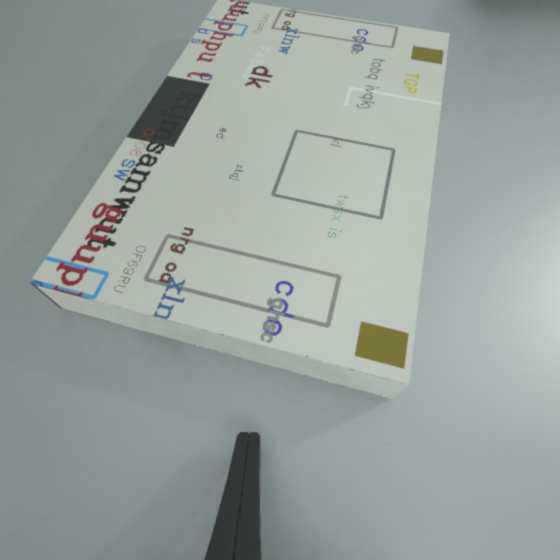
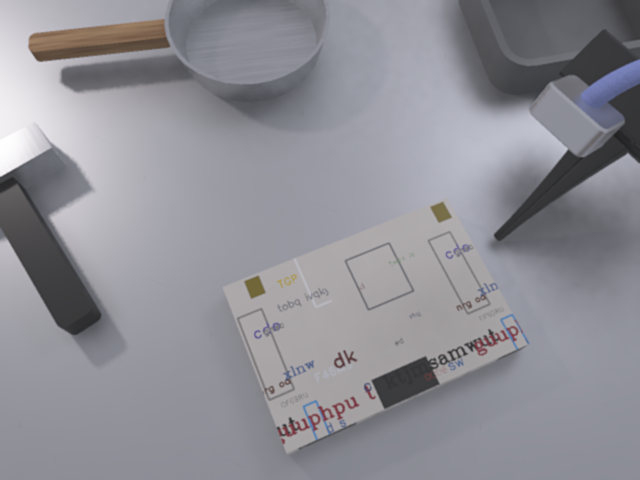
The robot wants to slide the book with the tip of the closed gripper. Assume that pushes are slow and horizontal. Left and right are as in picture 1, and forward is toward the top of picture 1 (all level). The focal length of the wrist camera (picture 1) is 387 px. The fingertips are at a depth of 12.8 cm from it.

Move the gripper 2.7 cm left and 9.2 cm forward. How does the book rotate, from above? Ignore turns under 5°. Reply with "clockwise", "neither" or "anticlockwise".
clockwise

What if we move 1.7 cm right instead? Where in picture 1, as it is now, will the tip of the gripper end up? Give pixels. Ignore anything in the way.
[299, 436]
